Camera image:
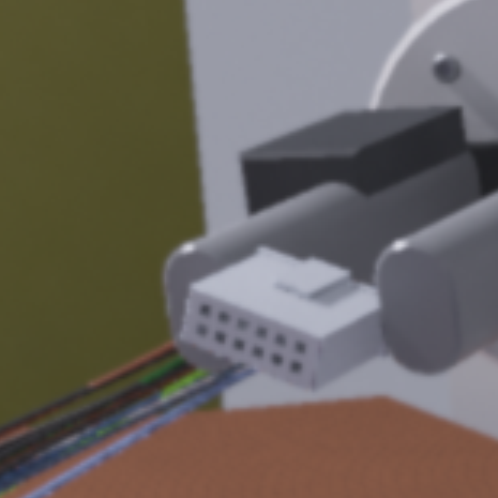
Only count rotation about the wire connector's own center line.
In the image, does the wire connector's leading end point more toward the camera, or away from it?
Toward

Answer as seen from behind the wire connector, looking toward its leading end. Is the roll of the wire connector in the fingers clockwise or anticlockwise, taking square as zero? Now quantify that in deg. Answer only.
Anticlockwise, 20°

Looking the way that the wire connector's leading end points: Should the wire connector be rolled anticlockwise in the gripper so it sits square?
No
